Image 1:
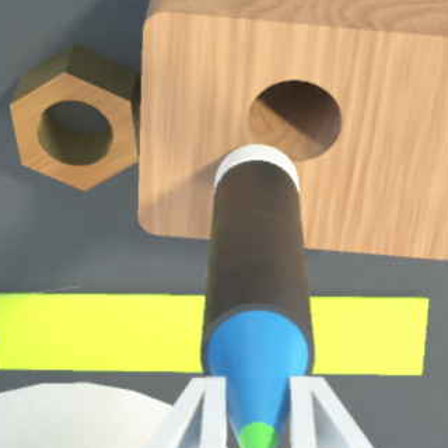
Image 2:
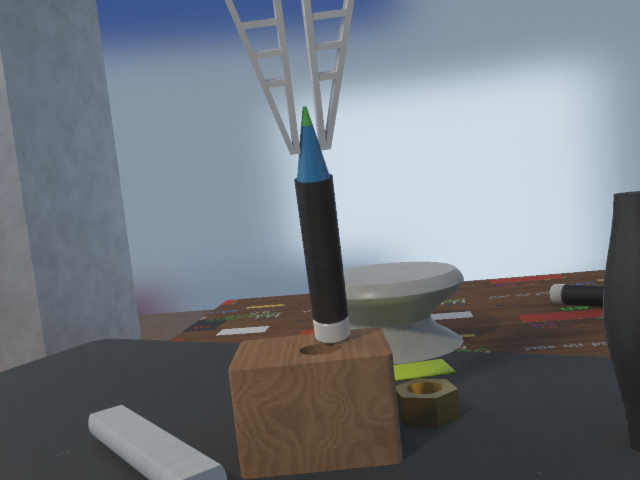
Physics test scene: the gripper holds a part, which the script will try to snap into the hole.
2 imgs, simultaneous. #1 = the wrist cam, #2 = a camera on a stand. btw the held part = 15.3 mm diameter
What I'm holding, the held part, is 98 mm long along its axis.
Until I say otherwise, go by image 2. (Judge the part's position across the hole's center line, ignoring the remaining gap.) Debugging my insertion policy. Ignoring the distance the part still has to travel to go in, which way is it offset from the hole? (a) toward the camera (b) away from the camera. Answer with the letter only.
b
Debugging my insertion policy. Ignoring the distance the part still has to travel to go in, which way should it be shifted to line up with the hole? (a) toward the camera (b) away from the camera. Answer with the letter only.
a
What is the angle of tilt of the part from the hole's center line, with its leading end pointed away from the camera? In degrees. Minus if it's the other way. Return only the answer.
15
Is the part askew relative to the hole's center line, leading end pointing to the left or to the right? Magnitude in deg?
right, 1 degree
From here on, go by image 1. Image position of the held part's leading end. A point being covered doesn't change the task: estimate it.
(256, 182)
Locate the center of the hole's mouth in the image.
(294, 121)
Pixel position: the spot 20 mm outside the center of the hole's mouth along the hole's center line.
(293, 183)
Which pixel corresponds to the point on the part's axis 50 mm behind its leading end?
(257, 292)
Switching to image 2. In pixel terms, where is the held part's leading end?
(333, 335)
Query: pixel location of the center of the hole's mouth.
(320, 348)
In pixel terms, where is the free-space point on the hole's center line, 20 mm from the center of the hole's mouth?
(315, 301)
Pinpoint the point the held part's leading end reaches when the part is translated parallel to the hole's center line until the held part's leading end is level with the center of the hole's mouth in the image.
(333, 339)
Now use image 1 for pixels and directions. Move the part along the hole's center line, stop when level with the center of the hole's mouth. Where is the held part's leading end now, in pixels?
(256, 176)
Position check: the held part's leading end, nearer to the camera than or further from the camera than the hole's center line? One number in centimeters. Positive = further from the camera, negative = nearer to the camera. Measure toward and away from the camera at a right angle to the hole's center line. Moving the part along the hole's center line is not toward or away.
1.23
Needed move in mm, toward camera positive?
12.3 mm
